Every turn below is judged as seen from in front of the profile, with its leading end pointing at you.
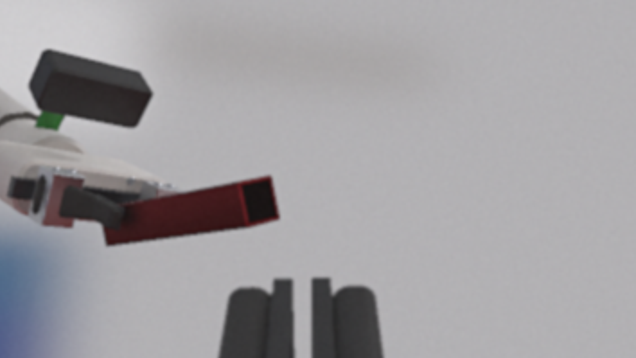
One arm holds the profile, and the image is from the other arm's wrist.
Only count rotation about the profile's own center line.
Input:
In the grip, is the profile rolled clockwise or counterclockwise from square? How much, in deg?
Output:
Counterclockwise, 16.5°
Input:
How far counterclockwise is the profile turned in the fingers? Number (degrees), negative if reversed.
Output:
+16.5
